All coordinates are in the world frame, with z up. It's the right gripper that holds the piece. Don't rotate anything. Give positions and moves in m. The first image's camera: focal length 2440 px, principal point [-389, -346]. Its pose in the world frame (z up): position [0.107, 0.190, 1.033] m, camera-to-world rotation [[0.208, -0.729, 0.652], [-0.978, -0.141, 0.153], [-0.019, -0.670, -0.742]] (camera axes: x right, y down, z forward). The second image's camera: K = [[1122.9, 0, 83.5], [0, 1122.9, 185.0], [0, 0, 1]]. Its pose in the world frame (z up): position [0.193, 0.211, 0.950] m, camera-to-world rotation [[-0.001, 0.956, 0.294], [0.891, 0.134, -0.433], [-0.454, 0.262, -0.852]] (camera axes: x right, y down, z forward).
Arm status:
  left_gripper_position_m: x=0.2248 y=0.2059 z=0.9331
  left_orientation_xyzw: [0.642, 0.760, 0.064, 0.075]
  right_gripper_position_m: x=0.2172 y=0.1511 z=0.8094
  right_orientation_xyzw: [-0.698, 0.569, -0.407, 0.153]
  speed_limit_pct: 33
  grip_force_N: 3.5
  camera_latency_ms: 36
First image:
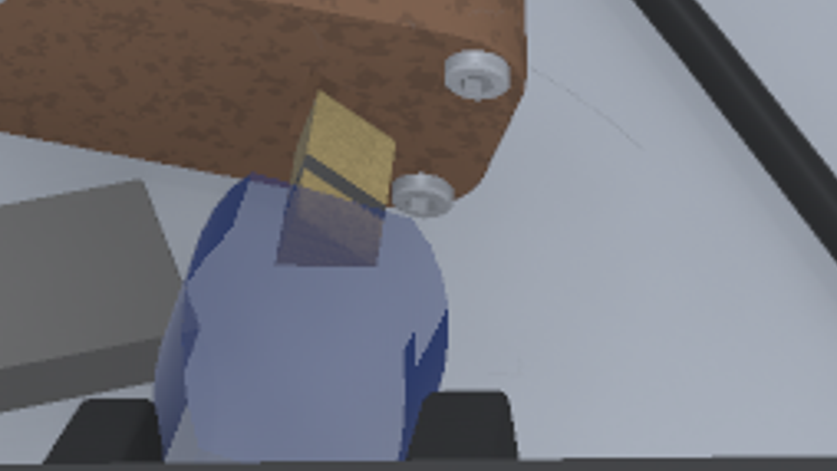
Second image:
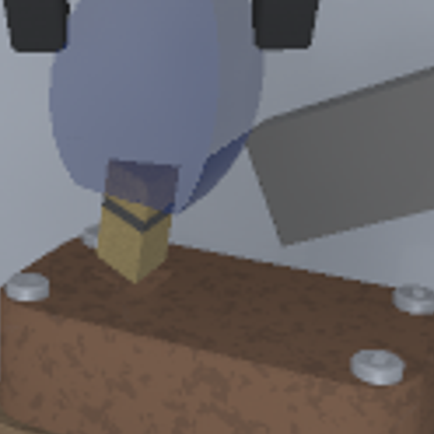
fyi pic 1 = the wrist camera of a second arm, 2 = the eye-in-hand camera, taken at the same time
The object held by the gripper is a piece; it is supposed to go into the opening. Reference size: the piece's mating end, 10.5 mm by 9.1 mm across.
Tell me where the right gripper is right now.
x=0.2172 y=0.1511 z=0.8094
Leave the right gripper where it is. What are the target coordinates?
x=0.2172 y=0.1511 z=0.8094
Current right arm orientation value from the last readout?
[-0.698, 0.569, -0.407, 0.153]
